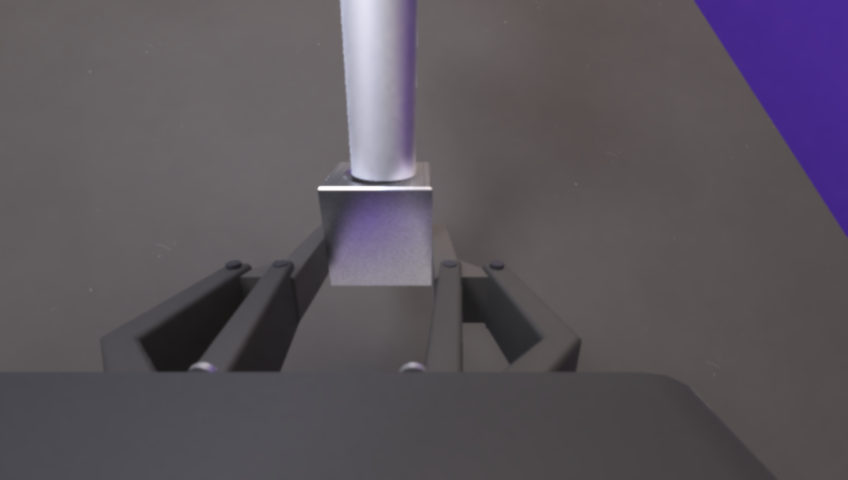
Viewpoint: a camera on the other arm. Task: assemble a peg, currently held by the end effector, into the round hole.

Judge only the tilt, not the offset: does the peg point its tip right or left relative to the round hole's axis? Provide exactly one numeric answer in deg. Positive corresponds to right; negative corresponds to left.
-1

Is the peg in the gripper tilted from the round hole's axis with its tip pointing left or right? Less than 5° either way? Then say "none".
none

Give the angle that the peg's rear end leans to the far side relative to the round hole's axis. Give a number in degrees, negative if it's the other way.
+2
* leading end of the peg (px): (383, 172)
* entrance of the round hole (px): (378, 173)
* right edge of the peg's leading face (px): (415, 172)
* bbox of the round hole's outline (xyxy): [346, 165, 410, 183]
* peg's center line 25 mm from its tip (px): (382, 109)
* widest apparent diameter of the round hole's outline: 64 px
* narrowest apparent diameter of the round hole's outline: 18 px
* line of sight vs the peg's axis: 76°
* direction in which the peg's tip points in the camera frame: [-0.02, 0.91, 0.42]
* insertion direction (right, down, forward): [0.00, 0.89, 0.45]

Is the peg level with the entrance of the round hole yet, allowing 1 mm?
yes
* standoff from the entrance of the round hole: 1.0 mm
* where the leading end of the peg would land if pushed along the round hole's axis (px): (384, 174)
